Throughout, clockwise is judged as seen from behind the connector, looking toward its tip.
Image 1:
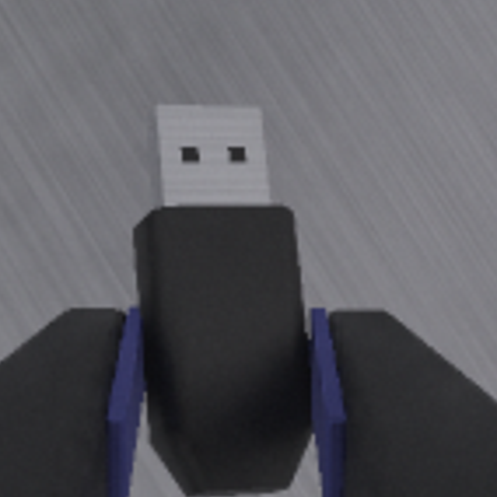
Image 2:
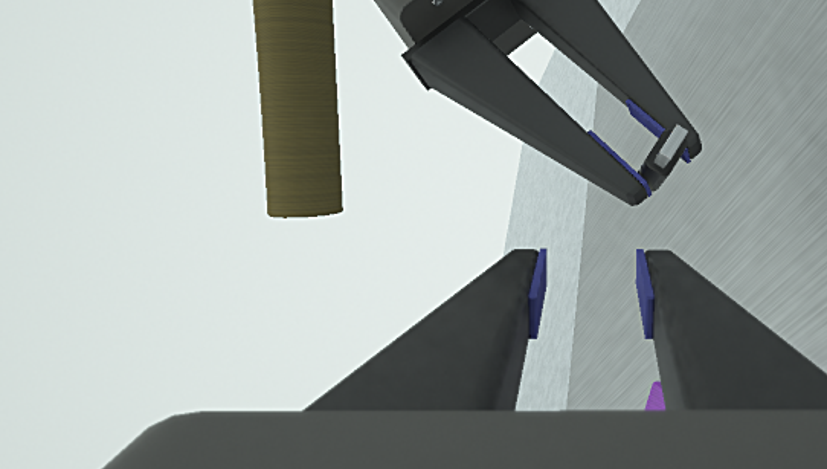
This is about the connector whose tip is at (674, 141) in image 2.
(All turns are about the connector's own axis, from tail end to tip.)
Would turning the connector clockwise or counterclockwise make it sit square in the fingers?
Counterclockwise
